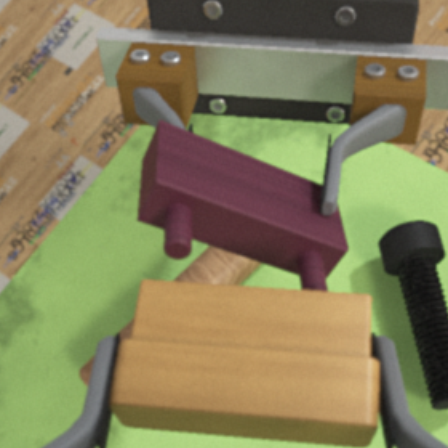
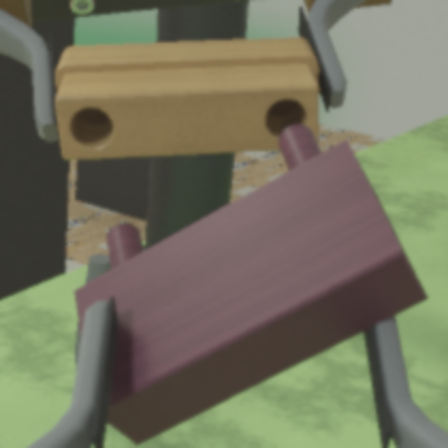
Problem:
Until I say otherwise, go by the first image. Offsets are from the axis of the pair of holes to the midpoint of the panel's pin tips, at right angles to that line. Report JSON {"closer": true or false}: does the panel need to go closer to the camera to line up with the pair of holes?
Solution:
{"closer": true}
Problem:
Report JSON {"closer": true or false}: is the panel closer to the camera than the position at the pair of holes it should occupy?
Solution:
{"closer": false}
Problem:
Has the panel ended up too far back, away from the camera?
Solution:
Yes
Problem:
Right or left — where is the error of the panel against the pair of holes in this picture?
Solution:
Left
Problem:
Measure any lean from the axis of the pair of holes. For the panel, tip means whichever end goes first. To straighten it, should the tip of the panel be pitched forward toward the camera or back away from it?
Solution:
The tip should be pitched back away from the camera.
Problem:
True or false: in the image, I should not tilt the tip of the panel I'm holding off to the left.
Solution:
False
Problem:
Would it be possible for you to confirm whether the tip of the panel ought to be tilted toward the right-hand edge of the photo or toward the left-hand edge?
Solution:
It ought to be tilted toward the left-hand edge.
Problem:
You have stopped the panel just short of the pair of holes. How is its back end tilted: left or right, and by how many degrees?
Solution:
Left, 8°
